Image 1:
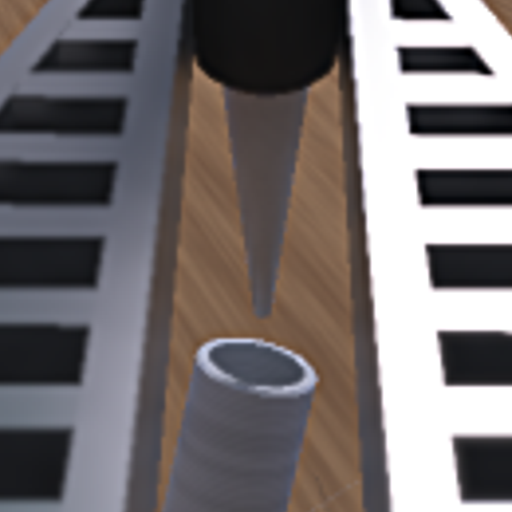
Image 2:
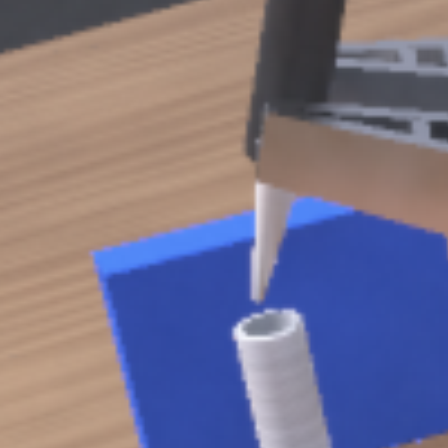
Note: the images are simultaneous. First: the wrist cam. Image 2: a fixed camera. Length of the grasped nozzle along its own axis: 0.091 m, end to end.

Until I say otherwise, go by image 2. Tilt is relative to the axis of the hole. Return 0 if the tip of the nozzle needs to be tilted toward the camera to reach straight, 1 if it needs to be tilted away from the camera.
0
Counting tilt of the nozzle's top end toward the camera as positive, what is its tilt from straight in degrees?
12°
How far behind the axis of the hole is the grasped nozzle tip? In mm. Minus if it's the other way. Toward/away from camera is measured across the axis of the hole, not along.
-0.5
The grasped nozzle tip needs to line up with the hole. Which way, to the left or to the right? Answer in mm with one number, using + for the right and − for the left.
0.9
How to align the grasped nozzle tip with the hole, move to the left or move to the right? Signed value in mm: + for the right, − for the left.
0.9
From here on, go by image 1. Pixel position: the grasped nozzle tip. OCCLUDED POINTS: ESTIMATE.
(262, 312)
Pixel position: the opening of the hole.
(257, 363)
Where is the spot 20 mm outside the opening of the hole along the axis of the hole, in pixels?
(295, 191)
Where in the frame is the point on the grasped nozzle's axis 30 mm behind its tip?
(265, 79)
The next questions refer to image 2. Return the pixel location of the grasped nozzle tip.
(258, 300)
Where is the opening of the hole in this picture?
(268, 324)
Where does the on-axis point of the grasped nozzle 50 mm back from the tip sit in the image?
(294, 74)
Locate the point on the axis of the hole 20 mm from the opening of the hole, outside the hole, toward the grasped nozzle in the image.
(247, 229)
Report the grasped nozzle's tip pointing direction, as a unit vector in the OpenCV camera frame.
[-0.22, 0.78, 0.59]
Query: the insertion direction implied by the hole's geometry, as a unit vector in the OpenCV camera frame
[0.13, 0.86, 0.49]
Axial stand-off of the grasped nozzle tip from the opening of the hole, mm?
5.6 mm
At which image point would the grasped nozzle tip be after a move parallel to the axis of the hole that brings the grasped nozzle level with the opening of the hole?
(263, 326)
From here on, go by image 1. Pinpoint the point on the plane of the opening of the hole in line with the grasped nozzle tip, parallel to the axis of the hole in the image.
(252, 359)
